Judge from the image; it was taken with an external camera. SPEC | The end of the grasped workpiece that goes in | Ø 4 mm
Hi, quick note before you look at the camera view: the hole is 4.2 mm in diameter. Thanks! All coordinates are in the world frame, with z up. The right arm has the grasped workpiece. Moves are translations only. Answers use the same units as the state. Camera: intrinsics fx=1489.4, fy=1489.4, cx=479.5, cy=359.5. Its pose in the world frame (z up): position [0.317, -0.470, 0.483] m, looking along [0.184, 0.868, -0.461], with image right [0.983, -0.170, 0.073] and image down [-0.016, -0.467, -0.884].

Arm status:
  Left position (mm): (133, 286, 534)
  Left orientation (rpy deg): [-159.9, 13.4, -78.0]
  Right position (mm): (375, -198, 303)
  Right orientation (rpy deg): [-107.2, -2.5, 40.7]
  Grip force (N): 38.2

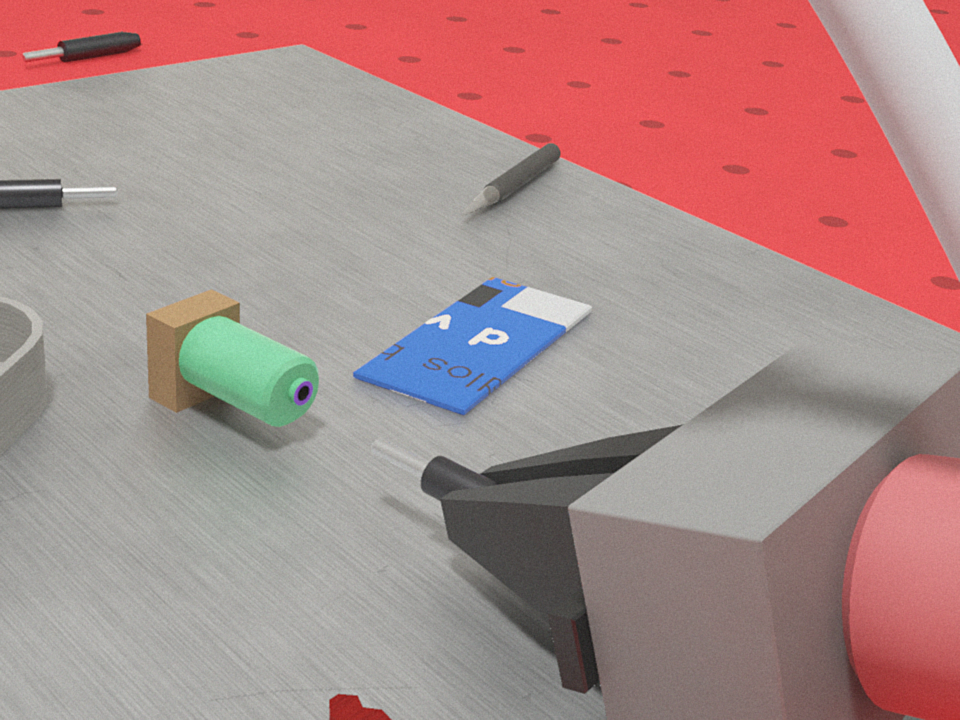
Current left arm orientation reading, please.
[-159.9, 13.4, -78.0]

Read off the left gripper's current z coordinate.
534 mm

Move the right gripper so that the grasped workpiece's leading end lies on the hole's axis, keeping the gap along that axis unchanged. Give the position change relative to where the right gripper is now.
(5, 5, -1)
